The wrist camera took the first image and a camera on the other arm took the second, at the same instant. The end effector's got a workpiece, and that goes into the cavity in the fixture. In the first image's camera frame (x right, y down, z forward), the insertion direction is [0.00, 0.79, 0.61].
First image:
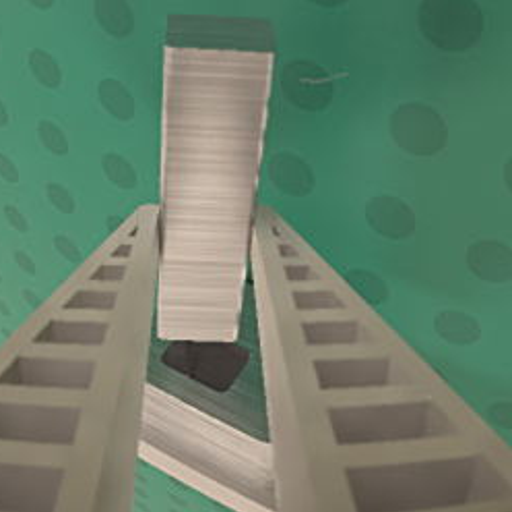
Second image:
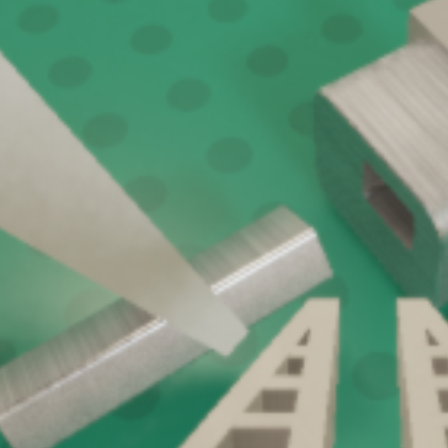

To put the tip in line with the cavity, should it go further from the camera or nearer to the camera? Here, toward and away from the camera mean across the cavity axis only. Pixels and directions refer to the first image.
further
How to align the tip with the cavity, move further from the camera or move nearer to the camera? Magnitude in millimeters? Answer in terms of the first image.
further, 4 mm
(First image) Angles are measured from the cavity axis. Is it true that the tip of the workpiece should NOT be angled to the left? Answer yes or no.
yes
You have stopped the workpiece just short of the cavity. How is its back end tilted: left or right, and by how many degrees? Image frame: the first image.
Right, 3.3°
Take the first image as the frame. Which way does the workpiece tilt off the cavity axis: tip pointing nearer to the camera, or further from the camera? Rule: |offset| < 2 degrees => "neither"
nearer
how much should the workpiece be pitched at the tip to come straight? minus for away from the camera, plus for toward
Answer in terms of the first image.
-2.9°
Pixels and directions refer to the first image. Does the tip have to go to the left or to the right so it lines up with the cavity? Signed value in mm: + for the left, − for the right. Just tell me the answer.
-2
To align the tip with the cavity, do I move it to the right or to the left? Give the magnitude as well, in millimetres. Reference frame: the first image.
right, 2 mm
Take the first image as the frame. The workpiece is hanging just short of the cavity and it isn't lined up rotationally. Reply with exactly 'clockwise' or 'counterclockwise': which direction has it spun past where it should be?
counterclockwise
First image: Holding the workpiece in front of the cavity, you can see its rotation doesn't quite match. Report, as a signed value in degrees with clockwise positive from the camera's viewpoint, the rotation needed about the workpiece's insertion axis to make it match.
+31.4 degrees
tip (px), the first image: (197, 318)
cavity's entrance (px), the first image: (205, 357)
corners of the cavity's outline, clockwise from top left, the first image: (188, 320), (254, 352), (224, 395), (156, 360)
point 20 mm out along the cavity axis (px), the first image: (205, 312)
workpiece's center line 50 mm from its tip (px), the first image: (211, 152)
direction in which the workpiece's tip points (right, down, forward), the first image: [-0.06, 0.82, 0.57]
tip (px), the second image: (307, 240)
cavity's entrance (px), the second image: (387, 205)
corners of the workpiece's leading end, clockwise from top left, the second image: (281, 203), (313, 229), (335, 278), (302, 249)
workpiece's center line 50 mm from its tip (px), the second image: (113, 354)
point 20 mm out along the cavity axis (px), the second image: (319, 245)
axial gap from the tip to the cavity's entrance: 23 mm
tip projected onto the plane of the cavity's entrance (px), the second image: (387, 194)
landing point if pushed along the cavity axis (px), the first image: (198, 368)
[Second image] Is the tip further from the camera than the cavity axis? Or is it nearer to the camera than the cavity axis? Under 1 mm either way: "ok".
nearer
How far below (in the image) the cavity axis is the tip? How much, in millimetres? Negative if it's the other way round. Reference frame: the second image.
-2
